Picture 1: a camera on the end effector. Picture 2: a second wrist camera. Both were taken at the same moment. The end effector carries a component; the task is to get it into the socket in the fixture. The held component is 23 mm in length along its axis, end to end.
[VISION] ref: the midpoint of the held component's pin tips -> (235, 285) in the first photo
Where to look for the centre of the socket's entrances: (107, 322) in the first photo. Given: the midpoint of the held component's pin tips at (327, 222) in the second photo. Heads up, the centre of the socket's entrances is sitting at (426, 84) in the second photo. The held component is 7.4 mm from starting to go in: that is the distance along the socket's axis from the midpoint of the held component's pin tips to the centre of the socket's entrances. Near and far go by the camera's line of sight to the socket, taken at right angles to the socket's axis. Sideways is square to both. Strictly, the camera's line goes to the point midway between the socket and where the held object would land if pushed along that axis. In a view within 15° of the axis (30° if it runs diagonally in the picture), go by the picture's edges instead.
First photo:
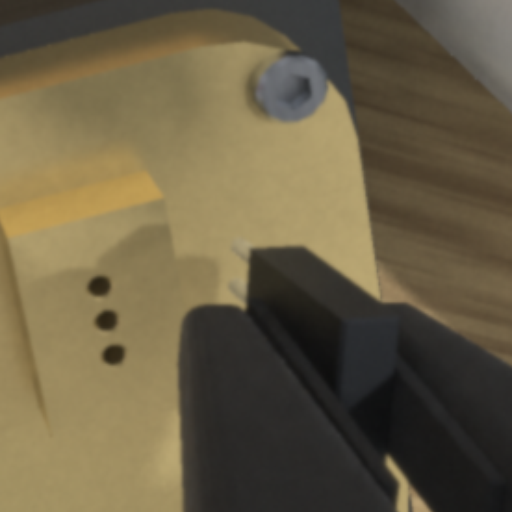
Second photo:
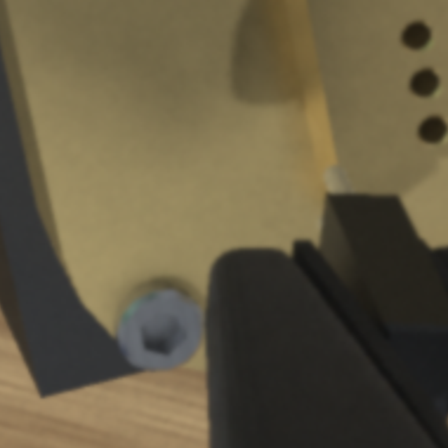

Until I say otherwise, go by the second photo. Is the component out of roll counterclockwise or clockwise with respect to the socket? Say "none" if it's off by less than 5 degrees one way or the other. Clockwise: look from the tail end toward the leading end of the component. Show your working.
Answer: Across its leading end, its midline runs from (318, 222) to (337, 222)
Matched to the socket, that would run from (318, 224) to (337, 220)
So it's rolled about 15° clockwise
Answer: Clockwise

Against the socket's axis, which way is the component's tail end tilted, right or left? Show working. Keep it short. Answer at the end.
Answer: Leading end at (327, 222)
10 mm back along its center line: (361, 298)
If it were straight, that would be at (378, 282)
The difference has a component of 14.9 px left
At about 15.89 px/mm, that's 14.9 / 15.89 = 0.9 mm
Its tail end leans asin(0.9 / 10) = 5° that way, so its leading end points right
Answer: Left

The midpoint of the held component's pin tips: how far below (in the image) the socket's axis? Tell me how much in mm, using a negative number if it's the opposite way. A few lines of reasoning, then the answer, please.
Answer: Leading end at (327, 222), socket at (426, 84)
Gap along the axis ≈ 7.4 mm
Pushed straight in, it lands at (294, 182)
Its miss has a component of 95.9 px down in the image
Scale that way ≈ 13.88 px/mm
Offset = 95.9 / 13.88 = 6.9 mm
Answer: 6.9
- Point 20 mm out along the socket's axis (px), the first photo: (169, 439)
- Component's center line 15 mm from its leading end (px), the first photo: (315, 351)
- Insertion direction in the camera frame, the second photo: [-0.06, -0.28, 0.96]
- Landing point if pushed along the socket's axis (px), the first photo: (210, 247)

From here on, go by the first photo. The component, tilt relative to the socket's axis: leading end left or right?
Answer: Left
